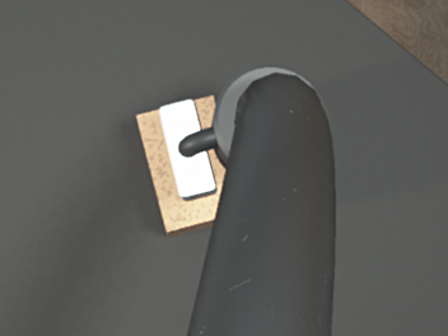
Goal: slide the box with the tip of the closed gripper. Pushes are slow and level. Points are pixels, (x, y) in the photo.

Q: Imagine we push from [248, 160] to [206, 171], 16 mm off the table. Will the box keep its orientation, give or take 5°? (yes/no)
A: yes
